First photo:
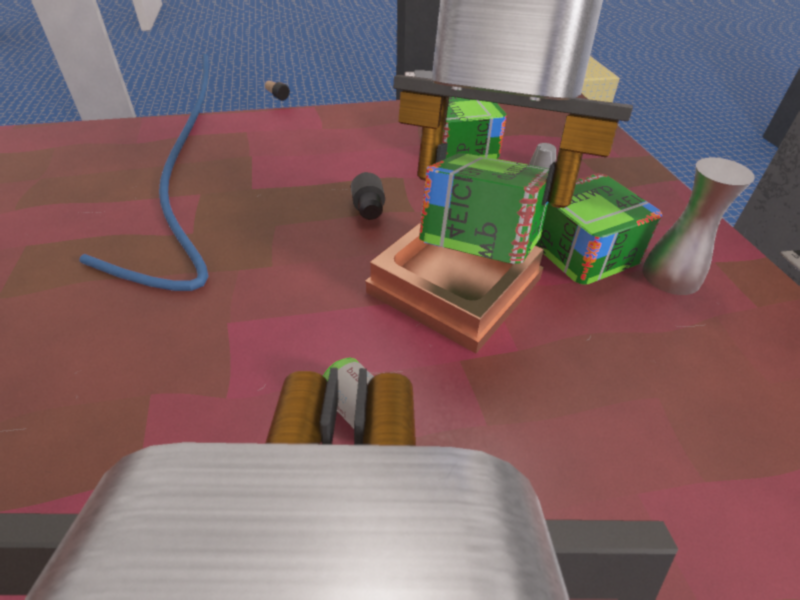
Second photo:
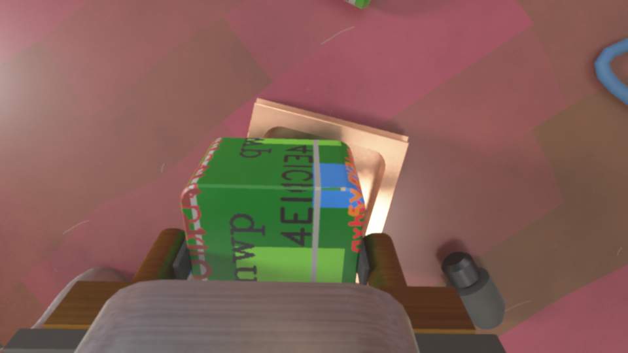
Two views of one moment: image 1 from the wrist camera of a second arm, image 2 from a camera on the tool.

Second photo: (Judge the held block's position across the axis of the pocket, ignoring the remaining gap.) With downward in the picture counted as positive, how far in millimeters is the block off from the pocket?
-3.7 mm

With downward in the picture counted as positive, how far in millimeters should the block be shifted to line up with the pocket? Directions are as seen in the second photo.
+3.7 mm

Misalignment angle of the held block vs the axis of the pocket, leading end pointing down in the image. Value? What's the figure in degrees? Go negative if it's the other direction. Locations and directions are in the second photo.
-17

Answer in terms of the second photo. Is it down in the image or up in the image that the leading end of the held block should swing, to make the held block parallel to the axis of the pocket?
Down

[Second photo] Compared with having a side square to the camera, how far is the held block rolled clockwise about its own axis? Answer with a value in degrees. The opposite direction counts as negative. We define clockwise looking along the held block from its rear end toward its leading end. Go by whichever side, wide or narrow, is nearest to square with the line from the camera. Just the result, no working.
-6

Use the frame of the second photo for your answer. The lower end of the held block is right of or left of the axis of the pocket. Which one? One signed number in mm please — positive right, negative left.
-11.8

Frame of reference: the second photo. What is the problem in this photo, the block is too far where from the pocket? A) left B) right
A

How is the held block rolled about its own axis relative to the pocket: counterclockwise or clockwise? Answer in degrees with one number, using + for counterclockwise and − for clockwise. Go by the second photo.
12

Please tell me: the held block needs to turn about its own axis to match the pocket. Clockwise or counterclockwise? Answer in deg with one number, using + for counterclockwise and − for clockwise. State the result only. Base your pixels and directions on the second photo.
-12

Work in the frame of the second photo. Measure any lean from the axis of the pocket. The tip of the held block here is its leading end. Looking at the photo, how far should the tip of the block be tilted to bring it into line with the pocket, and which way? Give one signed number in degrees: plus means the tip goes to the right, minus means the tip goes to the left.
3°

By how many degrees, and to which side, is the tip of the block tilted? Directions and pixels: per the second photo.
3° to the left
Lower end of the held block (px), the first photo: (481, 238)
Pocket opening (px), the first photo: (458, 255)
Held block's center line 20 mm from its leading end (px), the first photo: (487, 200)
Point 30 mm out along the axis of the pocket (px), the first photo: (464, 209)
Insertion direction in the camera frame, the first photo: [-0.02, 0.73, 0.69]
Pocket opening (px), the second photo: (312, 198)
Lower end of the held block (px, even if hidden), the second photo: (281, 199)
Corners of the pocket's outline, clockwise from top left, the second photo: (266, 122), (389, 154), (355, 268), (240, 239)
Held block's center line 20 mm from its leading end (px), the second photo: (278, 229)
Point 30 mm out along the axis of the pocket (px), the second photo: (309, 217)
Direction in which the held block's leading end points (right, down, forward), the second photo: [-0.02, -0.47, 0.88]
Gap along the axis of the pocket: 18.2 mm
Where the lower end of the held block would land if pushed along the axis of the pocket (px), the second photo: (286, 189)
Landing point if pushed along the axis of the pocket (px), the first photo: (477, 264)

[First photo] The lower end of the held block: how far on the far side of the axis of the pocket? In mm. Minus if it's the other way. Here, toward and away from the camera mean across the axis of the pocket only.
-6.2

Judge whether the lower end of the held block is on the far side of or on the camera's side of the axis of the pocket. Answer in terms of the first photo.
Camera's side
